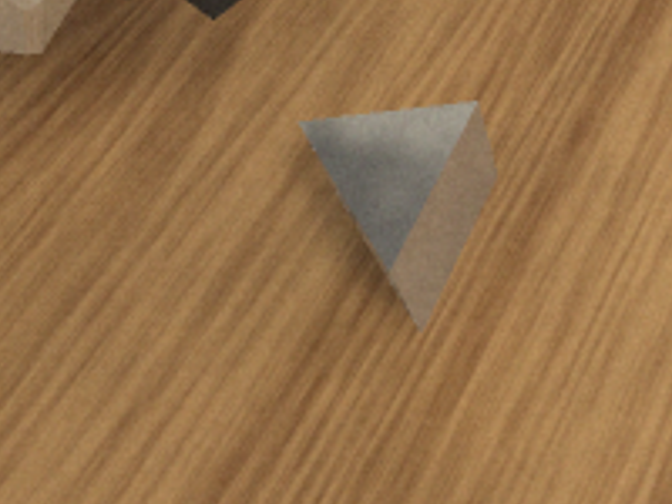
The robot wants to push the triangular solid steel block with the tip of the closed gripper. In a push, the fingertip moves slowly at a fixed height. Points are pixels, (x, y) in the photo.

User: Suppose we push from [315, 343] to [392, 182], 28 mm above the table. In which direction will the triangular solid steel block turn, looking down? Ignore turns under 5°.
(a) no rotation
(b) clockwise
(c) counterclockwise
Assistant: c
